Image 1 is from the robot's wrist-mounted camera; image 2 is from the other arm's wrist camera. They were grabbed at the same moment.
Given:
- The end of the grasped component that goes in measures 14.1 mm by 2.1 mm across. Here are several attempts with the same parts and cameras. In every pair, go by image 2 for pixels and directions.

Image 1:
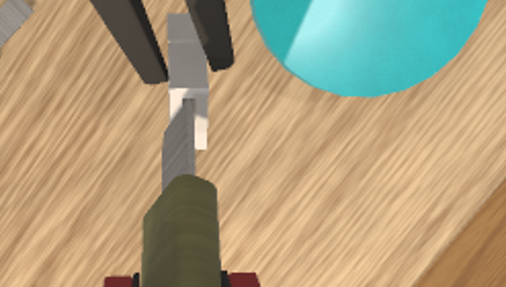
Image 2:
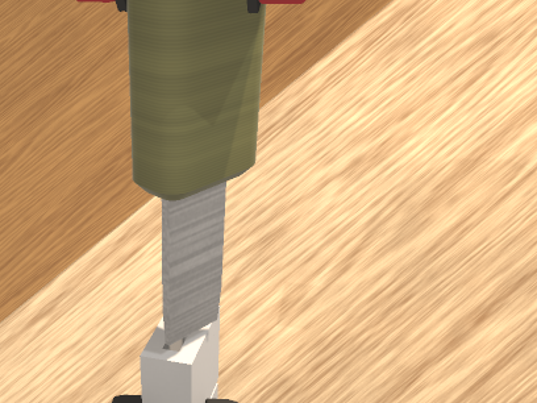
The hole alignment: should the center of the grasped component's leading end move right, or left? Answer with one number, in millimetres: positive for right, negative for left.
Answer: -2.1

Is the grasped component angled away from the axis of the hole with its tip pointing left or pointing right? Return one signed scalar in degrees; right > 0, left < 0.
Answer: -1
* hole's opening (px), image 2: (181, 329)
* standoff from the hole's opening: 2.6 mm

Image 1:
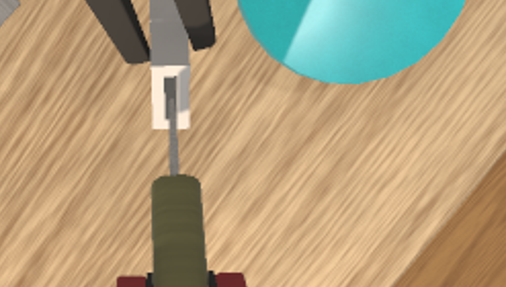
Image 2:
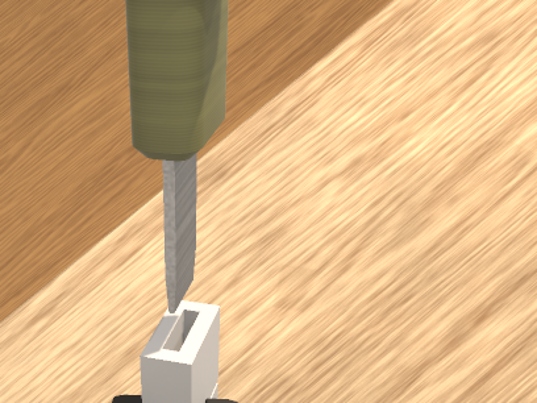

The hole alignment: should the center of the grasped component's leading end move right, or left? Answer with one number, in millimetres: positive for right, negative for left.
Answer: 0.0

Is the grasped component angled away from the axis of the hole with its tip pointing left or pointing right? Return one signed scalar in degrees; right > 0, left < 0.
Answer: 0
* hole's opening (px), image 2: (181, 329)
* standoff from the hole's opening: 8.2 mm

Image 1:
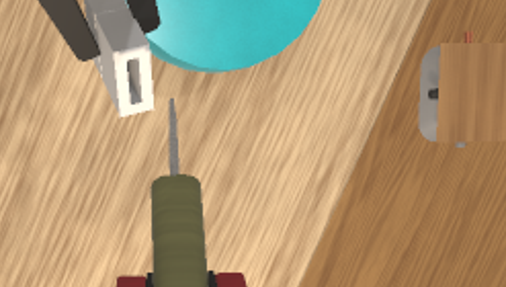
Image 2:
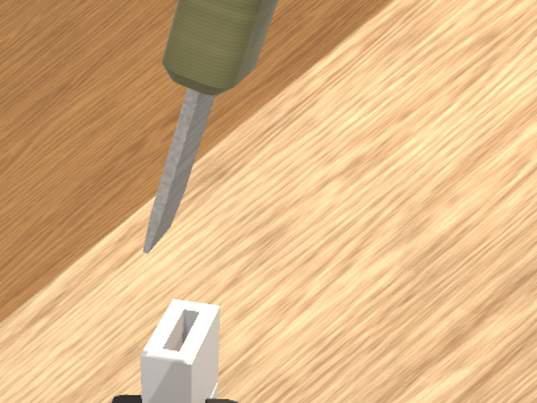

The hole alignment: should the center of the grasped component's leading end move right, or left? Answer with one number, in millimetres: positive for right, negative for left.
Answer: 4.6

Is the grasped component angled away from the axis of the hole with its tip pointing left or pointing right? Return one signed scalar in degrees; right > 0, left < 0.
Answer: -17
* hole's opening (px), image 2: (181, 329)
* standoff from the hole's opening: 20.5 mm

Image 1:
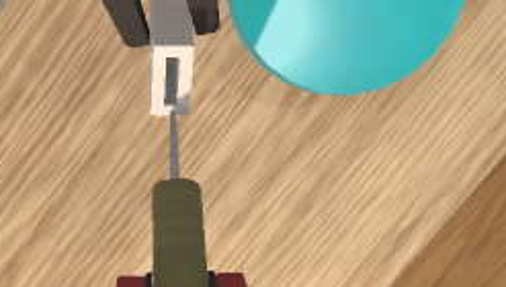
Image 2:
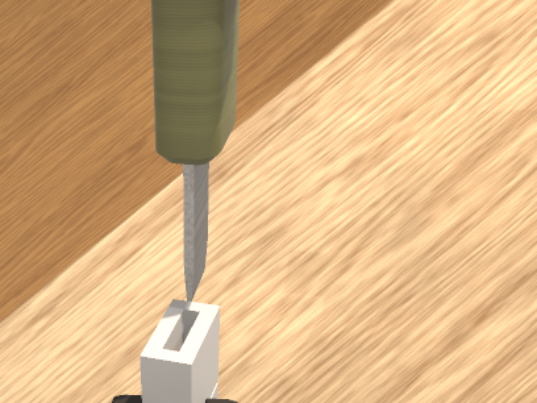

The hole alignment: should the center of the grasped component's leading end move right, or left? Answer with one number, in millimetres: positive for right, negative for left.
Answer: -3.1

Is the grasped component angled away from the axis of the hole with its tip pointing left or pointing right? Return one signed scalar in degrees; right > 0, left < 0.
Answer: 0
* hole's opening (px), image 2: (181, 329)
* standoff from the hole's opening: 2.6 mm

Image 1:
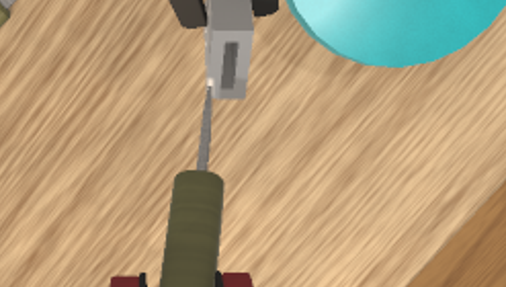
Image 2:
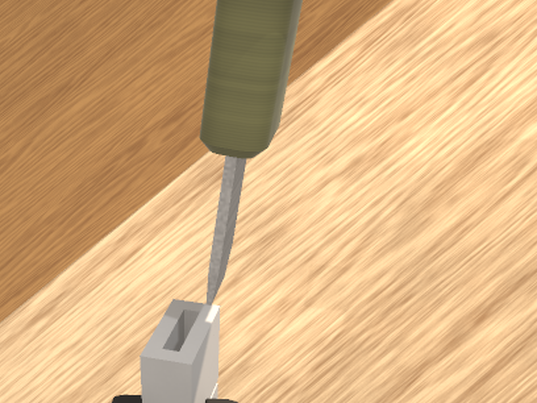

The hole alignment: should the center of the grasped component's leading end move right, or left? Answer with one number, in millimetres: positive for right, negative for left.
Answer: -7.0

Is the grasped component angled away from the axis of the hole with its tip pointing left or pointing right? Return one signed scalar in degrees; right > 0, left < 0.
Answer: -7
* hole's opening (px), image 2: (181, 329)
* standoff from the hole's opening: 5.0 mm
